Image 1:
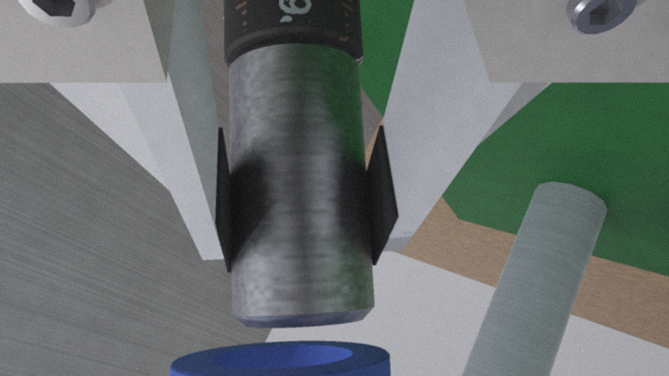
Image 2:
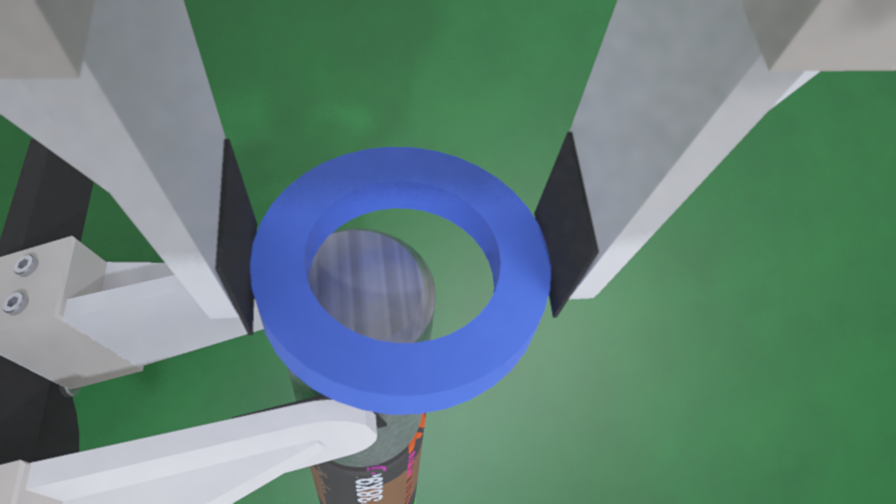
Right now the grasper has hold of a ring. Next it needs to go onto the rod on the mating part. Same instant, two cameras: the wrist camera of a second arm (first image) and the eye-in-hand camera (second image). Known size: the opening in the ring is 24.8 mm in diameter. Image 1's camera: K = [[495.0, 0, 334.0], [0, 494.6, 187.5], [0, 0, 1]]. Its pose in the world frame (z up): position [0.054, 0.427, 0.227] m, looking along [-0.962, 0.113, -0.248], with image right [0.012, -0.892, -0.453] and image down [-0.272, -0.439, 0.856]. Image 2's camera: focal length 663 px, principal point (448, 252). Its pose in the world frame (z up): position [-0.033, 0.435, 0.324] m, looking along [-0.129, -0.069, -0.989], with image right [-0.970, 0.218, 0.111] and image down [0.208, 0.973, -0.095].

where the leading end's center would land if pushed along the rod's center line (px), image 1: (281, 320)
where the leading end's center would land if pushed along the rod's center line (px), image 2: (401, 303)
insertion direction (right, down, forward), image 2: [-0.08, 0.59, 0.81]

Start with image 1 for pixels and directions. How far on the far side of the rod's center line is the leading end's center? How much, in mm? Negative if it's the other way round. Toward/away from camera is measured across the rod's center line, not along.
6.2

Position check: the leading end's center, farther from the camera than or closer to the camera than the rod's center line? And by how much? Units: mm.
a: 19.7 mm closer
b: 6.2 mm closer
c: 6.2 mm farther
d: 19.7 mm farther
c
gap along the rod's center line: 5.9 mm
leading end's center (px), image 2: (402, 280)
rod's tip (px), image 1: (304, 321)
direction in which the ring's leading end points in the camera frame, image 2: [-0.09, 0.57, 0.82]
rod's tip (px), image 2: (354, 284)
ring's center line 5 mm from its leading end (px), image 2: (403, 259)
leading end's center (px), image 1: (282, 355)

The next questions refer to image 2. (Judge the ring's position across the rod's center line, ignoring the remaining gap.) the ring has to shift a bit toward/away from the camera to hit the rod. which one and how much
away, 3.3 mm
